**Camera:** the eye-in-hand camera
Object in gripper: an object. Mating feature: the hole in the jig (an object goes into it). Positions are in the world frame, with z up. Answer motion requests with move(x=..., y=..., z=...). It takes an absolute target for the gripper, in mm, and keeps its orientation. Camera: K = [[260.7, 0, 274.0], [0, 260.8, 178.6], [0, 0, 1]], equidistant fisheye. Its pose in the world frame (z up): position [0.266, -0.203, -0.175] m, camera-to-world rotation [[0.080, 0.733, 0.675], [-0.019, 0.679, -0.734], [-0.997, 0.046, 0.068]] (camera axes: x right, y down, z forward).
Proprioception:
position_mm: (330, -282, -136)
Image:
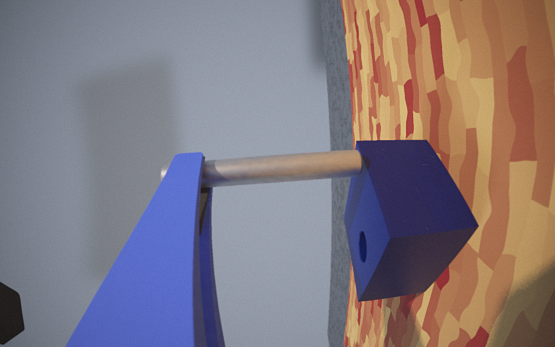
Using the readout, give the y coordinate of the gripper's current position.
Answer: -282
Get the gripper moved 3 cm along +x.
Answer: move(x=360, y=-282, z=-136)
